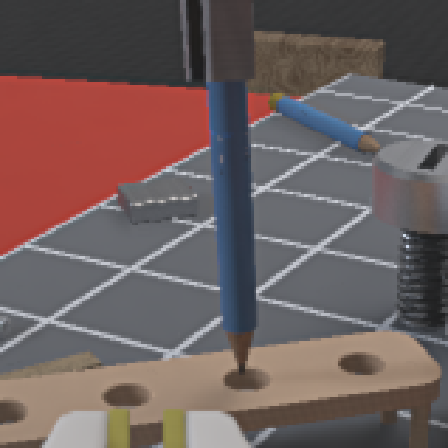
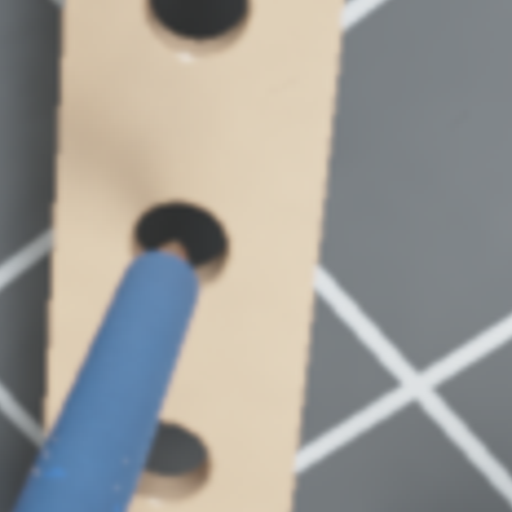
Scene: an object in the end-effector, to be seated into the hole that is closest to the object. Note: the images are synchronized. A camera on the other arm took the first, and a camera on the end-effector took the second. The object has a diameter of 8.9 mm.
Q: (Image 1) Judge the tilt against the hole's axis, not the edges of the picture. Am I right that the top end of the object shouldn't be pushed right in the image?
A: No
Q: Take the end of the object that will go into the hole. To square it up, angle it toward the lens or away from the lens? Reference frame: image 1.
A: Toward the lens
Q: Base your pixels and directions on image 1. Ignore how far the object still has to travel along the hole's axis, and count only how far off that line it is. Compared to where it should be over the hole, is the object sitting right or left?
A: left
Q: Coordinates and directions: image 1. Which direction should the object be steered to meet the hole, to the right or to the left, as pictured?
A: It should be steered to the right.
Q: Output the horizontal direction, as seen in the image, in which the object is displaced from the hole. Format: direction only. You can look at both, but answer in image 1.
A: left
